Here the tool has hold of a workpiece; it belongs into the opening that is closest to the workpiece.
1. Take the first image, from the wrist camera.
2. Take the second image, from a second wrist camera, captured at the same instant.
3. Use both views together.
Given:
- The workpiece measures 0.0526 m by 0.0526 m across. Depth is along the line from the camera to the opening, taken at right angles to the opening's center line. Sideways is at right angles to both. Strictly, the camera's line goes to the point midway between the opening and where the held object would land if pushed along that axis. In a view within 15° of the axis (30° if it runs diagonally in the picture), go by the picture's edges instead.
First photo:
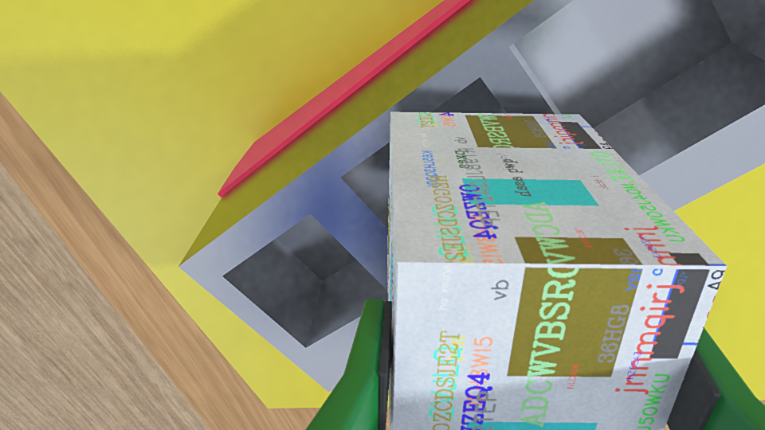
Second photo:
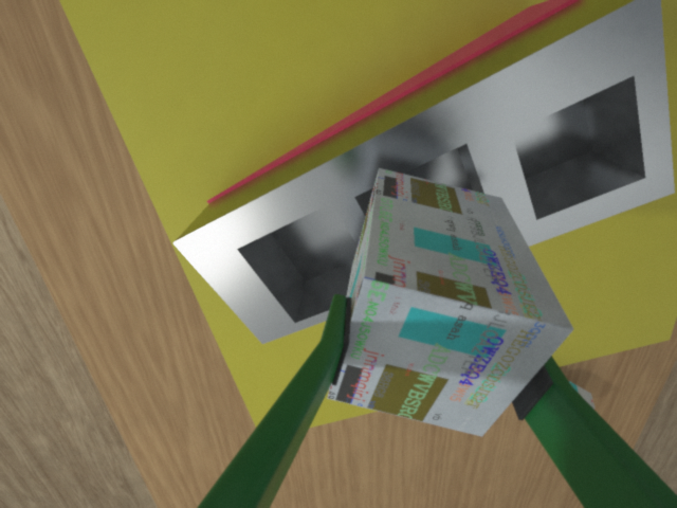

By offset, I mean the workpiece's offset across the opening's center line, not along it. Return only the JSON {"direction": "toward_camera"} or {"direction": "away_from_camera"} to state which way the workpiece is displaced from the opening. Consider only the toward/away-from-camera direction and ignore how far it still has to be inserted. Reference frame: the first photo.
{"direction": "toward_camera"}
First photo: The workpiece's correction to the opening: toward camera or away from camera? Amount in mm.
Away from camera, 3 mm.
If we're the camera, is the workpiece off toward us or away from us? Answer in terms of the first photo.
toward us
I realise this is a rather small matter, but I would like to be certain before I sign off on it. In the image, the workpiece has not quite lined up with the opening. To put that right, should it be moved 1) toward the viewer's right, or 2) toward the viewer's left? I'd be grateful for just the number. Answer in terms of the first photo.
2
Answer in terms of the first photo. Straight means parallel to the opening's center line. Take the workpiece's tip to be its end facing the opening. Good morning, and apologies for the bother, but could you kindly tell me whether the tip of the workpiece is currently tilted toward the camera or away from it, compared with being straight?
Away
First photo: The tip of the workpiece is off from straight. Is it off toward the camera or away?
away
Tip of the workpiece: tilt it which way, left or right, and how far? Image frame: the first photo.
4° to the right
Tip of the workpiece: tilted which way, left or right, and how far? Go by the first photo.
4° to the left
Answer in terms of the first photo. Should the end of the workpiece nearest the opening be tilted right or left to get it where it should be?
right
